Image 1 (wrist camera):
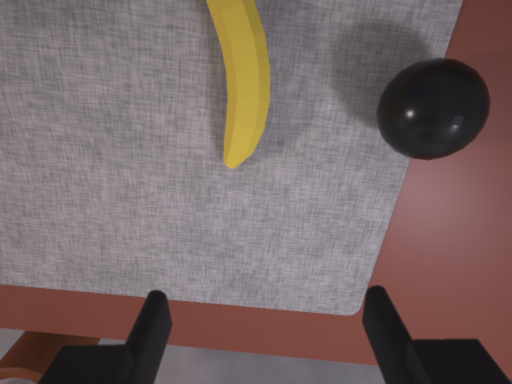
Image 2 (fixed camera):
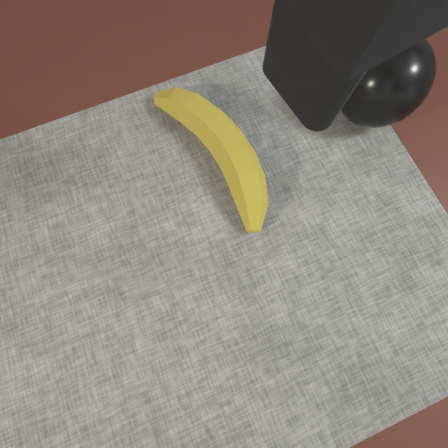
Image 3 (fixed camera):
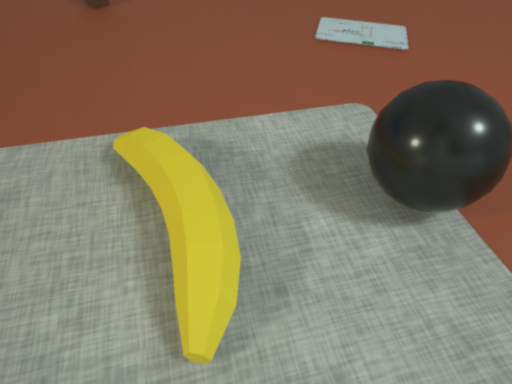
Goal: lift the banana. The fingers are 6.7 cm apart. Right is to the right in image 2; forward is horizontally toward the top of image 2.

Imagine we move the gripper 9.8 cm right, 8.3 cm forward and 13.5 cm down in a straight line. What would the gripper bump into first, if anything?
The ball
